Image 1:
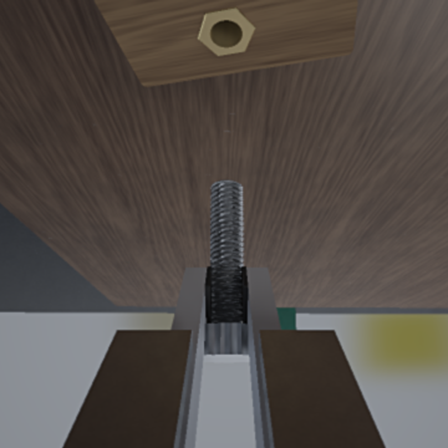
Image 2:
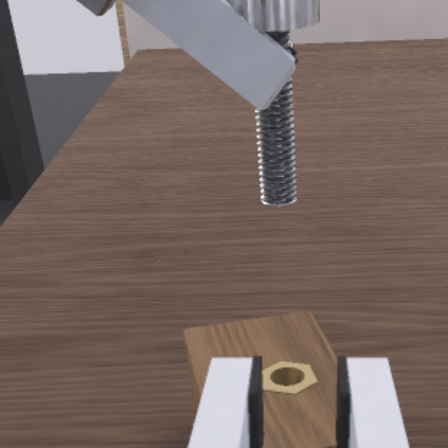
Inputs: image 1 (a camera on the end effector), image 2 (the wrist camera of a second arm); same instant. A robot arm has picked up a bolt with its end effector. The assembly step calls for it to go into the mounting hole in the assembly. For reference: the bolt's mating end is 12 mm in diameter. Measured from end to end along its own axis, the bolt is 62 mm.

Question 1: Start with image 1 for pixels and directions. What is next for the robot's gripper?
It's lined up and straight, so push it straight in.
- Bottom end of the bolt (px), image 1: (226, 187)
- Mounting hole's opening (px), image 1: (226, 34)
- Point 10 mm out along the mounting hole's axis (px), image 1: (226, 55)
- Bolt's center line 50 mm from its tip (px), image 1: (226, 322)
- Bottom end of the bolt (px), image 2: (279, 201)
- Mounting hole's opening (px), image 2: (287, 376)
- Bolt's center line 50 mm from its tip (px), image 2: (270, 32)
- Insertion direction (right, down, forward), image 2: [0.03, 0.82, 0.57]
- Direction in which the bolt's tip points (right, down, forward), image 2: [0.03, 0.82, 0.57]
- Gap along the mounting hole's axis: 67.0 mm
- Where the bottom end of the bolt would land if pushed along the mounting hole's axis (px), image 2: (287, 375)
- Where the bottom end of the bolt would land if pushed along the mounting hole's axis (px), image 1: (227, 34)
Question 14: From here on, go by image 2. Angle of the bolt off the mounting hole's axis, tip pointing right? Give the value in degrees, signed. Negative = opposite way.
0.1
